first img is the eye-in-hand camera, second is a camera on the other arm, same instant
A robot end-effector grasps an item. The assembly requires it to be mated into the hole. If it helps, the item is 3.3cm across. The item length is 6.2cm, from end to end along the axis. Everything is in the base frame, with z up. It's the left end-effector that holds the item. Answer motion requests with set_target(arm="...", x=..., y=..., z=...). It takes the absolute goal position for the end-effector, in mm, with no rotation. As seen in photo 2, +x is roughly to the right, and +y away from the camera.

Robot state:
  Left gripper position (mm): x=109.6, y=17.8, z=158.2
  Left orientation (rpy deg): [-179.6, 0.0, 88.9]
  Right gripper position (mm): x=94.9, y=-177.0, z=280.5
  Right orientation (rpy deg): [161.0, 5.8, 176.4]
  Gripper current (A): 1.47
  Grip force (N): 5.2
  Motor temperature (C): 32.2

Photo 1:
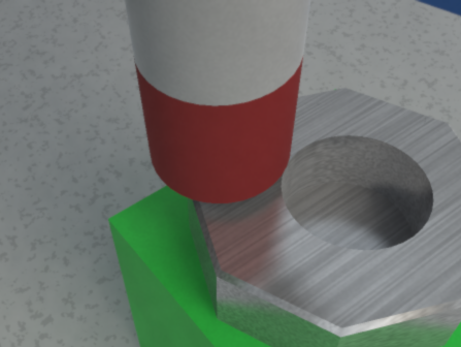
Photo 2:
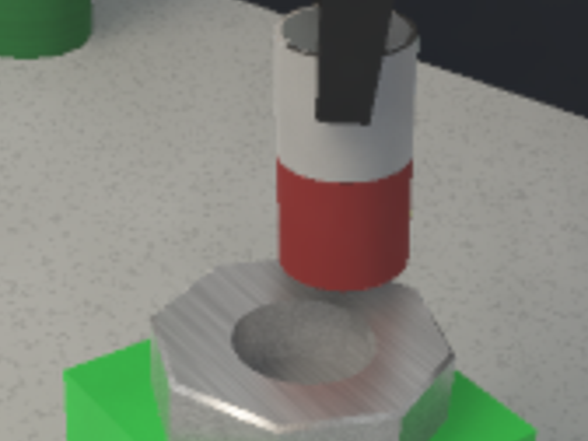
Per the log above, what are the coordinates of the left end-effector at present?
x=109.6, y=17.8, z=158.2

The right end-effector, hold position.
set_target(arm="right", x=94.9, y=-177.0, z=280.5)
